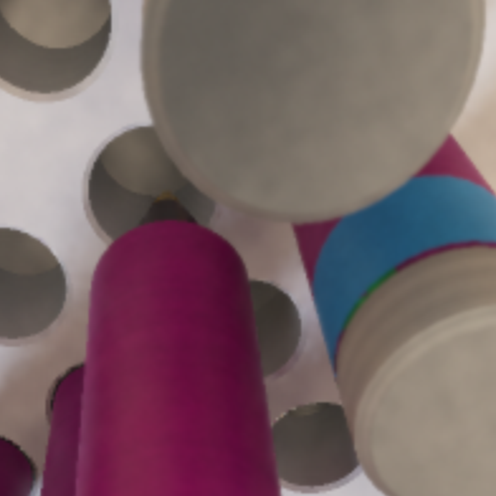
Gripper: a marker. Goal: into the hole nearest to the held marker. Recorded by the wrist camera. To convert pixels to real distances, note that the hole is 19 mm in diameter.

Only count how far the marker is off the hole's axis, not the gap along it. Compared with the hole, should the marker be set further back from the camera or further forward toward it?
Further back
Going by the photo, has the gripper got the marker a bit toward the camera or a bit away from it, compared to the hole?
A bit toward the camera, 5.0 mm.
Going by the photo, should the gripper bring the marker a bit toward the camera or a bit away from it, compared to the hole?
A bit away from the camera, 5.0 mm.
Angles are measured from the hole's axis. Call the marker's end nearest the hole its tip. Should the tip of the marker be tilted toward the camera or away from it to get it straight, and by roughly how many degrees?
Away from the camera, 5°
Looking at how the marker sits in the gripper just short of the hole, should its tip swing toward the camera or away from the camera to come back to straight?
Its tip should swing 5° away from the camera.
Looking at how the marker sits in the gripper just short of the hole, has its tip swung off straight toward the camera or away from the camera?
Its tip has swung 5° toward the camera.
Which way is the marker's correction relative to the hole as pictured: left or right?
Left
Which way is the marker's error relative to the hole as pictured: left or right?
Right
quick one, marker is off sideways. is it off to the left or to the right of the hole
to the right
